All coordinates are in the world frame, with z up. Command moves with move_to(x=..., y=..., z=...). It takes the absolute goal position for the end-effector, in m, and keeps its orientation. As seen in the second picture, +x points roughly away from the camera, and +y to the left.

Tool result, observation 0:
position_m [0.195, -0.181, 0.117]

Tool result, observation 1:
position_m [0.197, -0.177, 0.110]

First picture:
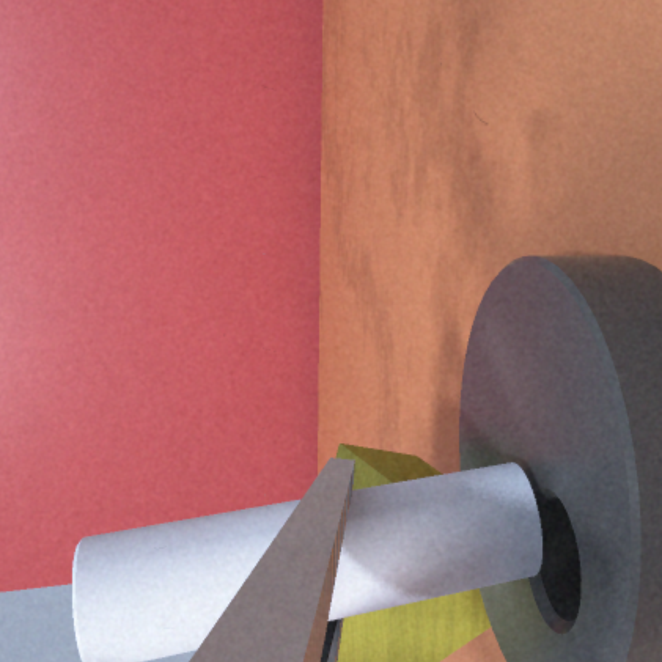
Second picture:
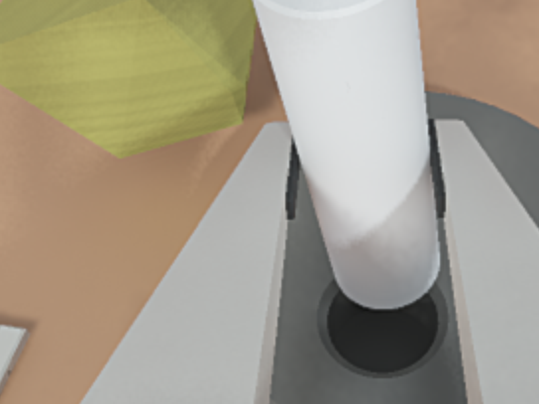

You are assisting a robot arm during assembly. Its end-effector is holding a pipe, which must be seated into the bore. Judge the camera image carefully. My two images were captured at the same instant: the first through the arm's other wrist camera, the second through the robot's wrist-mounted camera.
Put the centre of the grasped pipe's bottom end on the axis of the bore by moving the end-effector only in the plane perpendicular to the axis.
move_to(x=0.185, y=-0.177, z=0.110)
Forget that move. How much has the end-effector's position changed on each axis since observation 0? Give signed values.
[0.002, 0.004, -0.007]
